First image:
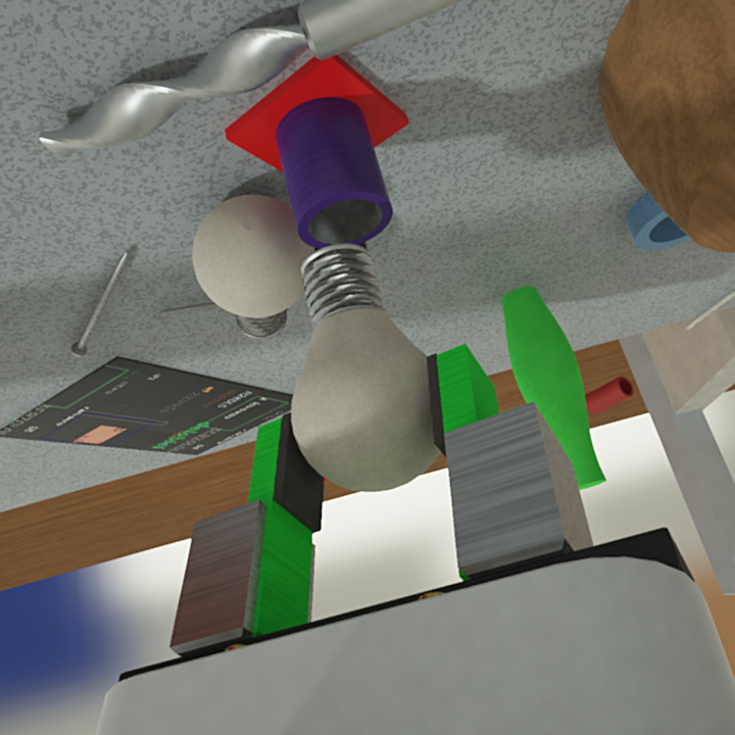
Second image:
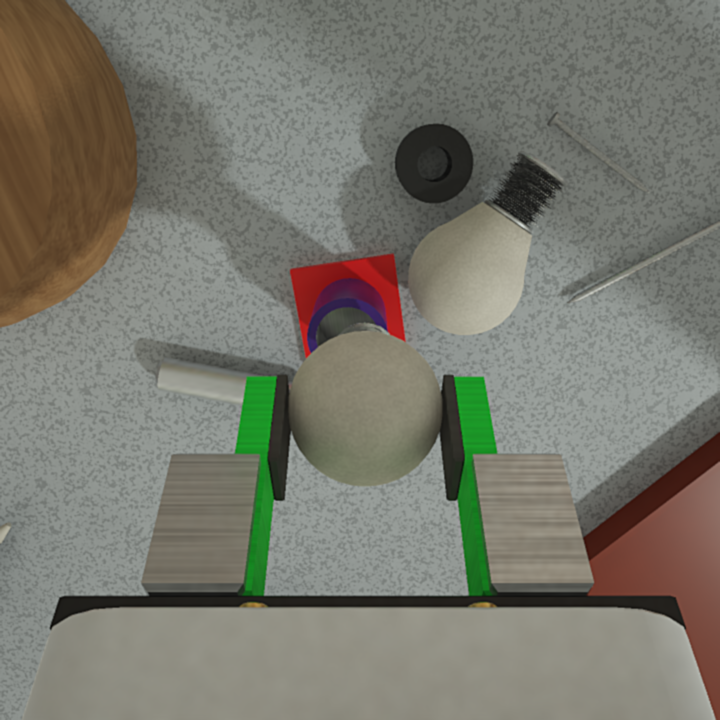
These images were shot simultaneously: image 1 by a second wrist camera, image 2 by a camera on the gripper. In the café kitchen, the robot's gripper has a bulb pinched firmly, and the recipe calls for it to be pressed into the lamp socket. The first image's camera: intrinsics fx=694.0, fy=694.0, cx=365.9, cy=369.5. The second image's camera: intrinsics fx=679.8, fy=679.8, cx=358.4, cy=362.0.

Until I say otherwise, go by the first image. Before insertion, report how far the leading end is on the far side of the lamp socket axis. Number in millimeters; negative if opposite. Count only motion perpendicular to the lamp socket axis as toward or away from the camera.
1
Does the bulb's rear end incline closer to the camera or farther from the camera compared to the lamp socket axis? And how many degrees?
1.3 deg closer
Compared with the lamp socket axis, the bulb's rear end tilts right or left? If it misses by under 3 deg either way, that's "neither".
neither
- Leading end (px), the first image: (335, 262)
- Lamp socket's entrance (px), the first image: (345, 222)
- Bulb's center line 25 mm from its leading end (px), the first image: (358, 360)
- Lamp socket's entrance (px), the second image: (347, 337)
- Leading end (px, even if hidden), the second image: (364, 351)
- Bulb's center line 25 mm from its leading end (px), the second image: (364, 386)
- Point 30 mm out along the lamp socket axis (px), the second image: (344, 373)
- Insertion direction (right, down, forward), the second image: [0.01, -0.32, 0.95]
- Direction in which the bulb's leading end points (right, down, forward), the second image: [0.00, -0.35, 0.94]
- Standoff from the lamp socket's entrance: 9 mm
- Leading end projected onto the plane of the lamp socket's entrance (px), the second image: (364, 341)
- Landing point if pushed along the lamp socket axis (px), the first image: (326, 229)
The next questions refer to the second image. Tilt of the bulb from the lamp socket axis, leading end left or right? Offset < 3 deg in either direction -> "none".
none
